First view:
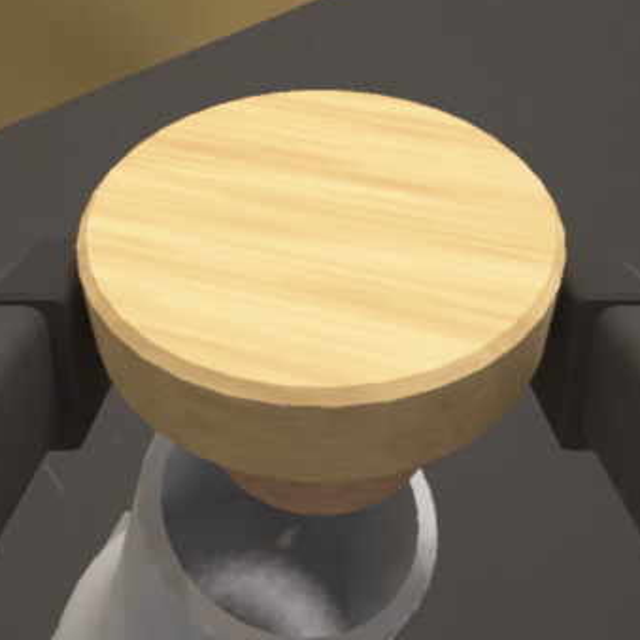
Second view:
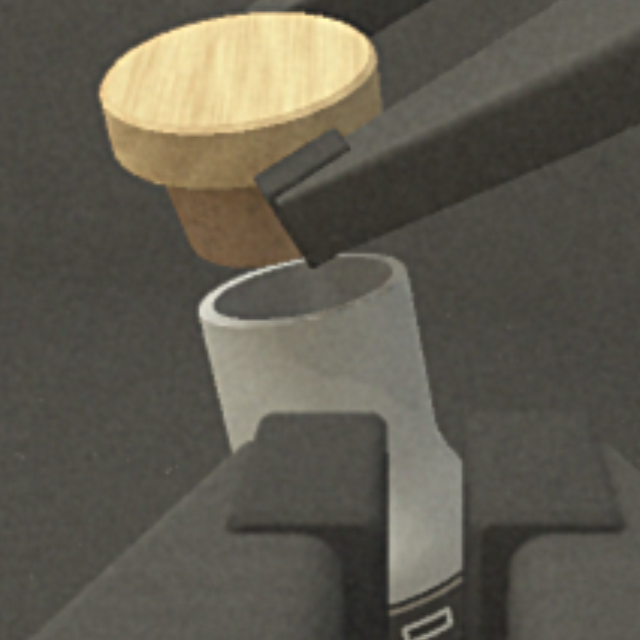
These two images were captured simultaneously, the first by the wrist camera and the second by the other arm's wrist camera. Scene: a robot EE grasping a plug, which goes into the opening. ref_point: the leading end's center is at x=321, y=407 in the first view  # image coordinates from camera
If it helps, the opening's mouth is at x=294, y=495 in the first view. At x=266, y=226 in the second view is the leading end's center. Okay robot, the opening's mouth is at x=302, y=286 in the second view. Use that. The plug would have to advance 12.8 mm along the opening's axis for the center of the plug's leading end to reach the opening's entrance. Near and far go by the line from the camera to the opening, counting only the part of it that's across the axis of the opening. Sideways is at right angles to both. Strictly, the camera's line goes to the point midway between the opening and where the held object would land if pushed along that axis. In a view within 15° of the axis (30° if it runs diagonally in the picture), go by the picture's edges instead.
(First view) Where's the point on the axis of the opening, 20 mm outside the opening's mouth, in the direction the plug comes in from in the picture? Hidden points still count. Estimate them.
x=339, y=400
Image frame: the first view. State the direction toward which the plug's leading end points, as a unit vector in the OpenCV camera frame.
[0.00, 0.80, 0.59]
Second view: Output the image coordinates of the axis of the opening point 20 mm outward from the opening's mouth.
x=280, y=182
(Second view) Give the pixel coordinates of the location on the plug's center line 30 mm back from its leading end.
x=239, y=73
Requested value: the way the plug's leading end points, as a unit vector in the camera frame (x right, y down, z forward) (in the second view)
[0.09, 0.82, 0.56]
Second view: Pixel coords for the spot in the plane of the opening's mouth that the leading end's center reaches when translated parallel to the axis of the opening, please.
x=281, y=292
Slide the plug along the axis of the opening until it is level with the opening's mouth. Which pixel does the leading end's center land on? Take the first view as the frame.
x=294, y=465
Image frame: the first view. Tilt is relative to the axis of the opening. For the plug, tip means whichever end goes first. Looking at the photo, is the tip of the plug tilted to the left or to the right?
To the right.
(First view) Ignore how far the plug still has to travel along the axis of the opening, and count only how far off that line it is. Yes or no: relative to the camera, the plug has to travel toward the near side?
Yes
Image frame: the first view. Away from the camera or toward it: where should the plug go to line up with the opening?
Toward it
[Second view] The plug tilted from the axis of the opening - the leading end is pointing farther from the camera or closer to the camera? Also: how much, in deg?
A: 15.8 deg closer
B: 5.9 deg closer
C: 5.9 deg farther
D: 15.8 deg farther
D
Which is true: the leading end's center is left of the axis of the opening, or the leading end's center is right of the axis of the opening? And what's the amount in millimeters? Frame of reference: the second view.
left, 4.1 mm
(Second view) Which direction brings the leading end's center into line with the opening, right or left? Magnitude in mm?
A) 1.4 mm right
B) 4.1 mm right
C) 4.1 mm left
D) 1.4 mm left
B
